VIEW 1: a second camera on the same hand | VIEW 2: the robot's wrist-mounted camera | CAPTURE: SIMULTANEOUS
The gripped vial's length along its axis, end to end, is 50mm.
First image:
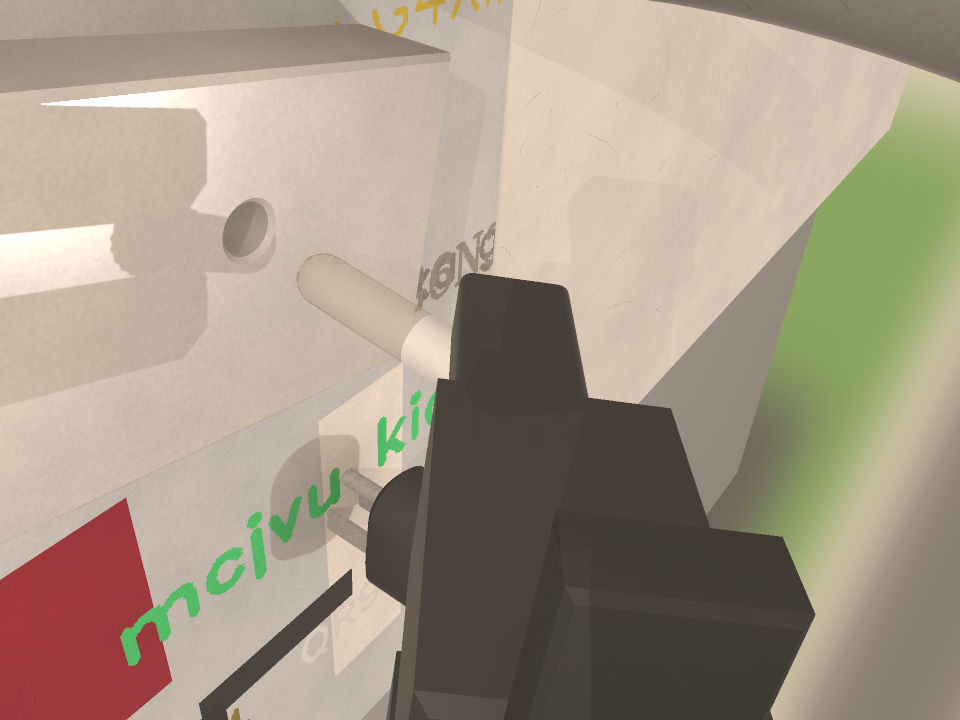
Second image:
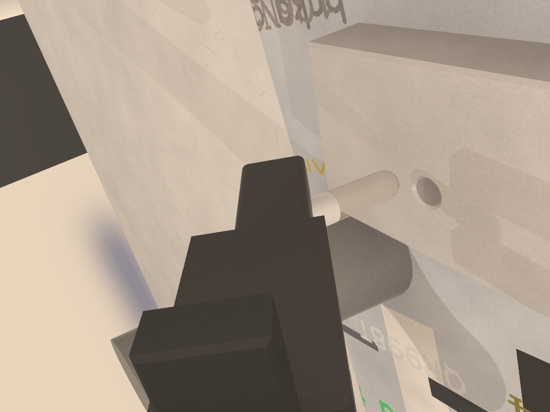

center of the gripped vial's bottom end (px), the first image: (305, 268)
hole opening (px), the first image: (249, 231)
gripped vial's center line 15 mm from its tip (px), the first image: (373, 311)
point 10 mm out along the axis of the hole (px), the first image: (294, 253)
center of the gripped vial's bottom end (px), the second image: (394, 180)
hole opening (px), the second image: (426, 193)
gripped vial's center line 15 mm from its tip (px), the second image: (355, 196)
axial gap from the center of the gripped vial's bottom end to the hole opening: 0.007 m
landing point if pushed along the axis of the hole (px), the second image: (410, 171)
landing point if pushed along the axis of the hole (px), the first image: (275, 253)
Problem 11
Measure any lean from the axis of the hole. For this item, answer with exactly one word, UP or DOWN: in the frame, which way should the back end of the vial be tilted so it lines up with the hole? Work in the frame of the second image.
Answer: DOWN
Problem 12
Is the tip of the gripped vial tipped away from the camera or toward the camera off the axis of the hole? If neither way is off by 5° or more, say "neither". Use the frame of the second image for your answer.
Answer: neither
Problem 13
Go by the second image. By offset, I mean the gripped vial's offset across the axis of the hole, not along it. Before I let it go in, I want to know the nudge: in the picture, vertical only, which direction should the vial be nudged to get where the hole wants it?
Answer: Down
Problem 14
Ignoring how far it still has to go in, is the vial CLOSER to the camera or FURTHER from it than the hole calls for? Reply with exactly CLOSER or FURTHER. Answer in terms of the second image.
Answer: FURTHER
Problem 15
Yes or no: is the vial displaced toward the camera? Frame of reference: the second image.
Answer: No
